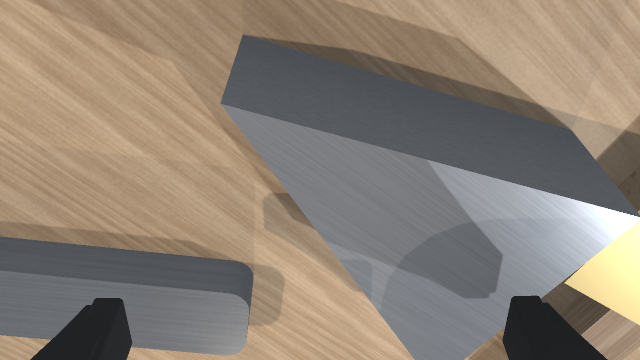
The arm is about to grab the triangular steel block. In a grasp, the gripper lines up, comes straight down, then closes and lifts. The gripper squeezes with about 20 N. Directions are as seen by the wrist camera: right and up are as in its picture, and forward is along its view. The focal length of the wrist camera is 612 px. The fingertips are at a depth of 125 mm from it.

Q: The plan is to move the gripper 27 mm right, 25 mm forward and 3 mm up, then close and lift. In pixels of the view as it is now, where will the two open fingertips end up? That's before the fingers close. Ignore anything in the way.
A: (271, 286) and (586, 285)

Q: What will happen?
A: It slips out of the fingers as they lift.
